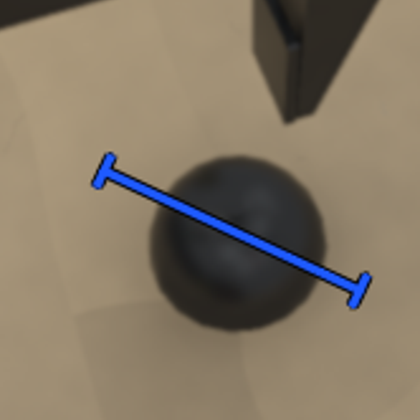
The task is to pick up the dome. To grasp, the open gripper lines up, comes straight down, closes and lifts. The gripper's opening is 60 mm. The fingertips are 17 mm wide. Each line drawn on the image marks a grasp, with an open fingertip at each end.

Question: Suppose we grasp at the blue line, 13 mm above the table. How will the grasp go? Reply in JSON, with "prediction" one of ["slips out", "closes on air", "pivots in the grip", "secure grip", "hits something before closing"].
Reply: {"prediction": "slips out"}
